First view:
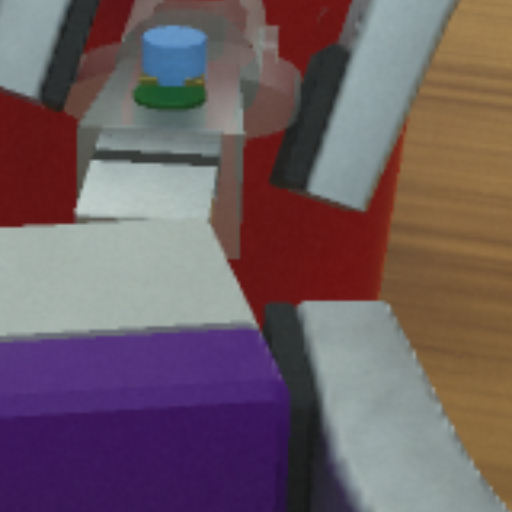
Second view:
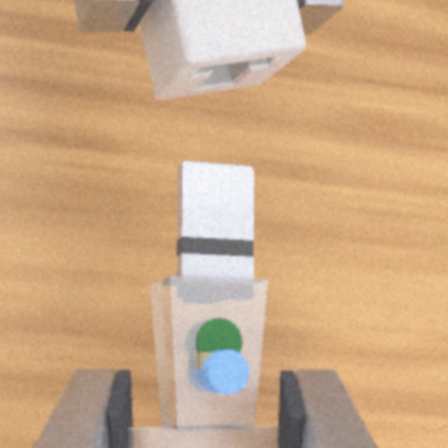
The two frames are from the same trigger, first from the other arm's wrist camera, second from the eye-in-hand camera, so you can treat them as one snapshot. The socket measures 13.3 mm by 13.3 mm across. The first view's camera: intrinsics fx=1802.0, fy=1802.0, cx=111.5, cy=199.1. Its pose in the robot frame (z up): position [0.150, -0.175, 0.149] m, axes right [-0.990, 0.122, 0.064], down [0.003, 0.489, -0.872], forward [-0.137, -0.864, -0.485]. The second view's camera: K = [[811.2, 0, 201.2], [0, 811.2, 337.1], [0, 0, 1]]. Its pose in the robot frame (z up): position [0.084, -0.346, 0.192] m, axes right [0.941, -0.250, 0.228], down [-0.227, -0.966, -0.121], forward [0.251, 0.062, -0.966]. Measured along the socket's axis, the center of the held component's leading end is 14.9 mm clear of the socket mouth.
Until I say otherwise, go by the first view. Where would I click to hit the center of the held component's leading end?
(140, 276)

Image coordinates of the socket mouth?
(84, 339)

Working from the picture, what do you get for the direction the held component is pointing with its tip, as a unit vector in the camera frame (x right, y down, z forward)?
[-0.12, 0.41, -0.91]

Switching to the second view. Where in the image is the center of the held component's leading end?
(207, 172)

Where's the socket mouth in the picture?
(228, 75)

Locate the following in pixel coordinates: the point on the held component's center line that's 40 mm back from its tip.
(206, 411)

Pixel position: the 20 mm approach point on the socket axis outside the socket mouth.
(253, 193)

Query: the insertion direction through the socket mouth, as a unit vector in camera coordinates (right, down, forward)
[-0.22, -0.97, -0.07]

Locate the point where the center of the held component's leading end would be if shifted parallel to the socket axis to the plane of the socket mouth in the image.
(188, 83)

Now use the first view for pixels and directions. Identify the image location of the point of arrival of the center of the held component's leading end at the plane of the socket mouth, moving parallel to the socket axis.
(166, 351)

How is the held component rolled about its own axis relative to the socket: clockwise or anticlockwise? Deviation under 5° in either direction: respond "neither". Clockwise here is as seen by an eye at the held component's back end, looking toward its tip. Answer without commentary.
neither

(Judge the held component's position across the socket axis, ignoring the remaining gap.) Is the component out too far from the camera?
Yes

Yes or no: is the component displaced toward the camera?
No

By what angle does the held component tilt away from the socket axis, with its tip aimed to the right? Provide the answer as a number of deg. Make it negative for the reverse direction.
-14.2

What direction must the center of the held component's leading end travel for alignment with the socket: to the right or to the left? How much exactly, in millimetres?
left, 6.1 mm

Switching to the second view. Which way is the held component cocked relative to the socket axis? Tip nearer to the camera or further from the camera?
further

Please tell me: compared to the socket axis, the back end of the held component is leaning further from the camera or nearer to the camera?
nearer

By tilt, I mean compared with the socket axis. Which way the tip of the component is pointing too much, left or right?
It points too much to the right.

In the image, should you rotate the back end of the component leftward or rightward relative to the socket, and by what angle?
Rightward, 12.2°
